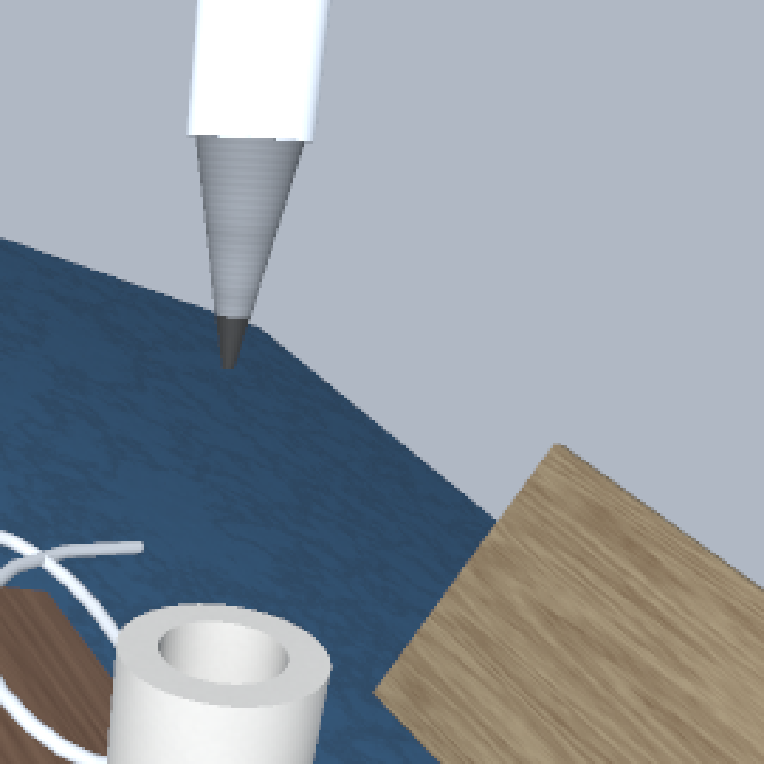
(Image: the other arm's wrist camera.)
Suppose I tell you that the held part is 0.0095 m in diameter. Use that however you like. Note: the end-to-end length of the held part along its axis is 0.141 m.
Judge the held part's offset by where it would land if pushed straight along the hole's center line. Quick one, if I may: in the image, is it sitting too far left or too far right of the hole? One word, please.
left

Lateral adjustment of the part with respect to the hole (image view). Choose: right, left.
Right

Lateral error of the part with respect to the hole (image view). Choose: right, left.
Left

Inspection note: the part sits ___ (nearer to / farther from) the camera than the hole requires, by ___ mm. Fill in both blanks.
Nearer to, 4 mm

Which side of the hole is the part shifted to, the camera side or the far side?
The camera side, 4 mm.

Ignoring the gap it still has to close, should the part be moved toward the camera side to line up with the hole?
No

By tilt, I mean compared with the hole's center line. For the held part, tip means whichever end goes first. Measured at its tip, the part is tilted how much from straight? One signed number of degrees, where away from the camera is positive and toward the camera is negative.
-5°

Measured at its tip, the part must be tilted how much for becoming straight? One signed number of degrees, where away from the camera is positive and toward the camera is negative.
+5°

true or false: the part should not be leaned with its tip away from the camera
false
